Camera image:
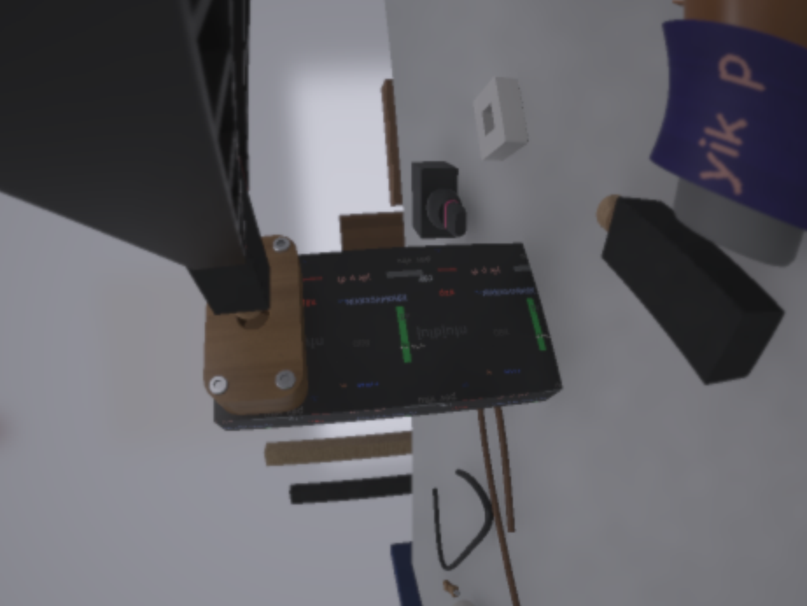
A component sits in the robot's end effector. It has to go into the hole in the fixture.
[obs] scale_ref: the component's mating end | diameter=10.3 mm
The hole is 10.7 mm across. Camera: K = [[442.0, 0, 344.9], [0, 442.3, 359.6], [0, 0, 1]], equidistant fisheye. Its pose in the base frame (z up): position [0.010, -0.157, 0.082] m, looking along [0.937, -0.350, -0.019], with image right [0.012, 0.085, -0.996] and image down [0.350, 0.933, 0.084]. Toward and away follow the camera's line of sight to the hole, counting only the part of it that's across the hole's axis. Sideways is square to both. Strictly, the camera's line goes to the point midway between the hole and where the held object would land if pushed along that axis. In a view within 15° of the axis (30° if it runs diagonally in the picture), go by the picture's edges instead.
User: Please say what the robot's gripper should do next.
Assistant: It's lined up and straight, so slide it straight in.
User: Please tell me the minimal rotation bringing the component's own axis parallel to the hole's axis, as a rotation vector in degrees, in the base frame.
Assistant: [0, 0, 0]
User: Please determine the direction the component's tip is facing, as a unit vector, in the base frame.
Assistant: [1.00, 0.00, 0.00]
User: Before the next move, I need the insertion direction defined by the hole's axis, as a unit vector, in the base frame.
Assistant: [1.00, 0.00, 0.00]
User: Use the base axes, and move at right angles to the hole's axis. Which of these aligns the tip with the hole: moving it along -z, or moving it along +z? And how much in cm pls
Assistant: 0.00 cm
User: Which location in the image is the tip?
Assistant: (249, 305)
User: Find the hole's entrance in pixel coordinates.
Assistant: (253, 314)
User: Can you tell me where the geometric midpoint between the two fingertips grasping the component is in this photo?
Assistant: (222, 222)
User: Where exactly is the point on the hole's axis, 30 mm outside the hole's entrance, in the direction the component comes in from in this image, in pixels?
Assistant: (231, 264)
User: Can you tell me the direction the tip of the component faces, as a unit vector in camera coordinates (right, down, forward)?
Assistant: [0.01, 0.35, 0.94]
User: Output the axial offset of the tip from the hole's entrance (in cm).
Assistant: 0.61 cm
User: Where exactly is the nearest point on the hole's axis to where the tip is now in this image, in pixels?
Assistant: (249, 305)
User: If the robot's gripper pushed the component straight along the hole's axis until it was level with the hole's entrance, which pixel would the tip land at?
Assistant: (253, 314)
